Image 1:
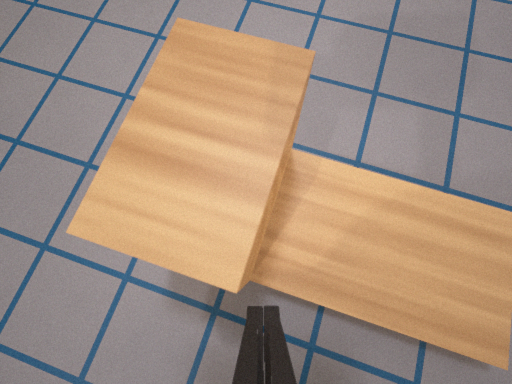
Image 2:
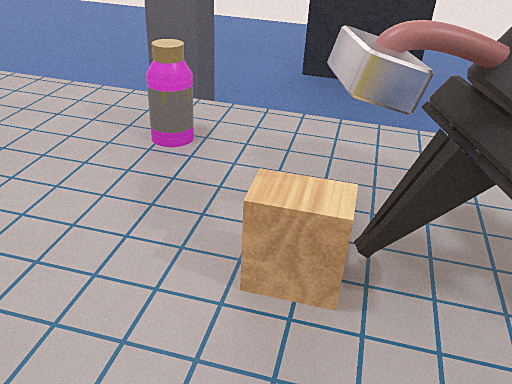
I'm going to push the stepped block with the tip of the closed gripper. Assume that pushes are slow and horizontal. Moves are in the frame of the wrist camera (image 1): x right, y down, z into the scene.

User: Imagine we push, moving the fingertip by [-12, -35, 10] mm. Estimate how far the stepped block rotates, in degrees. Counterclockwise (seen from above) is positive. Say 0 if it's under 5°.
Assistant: -21
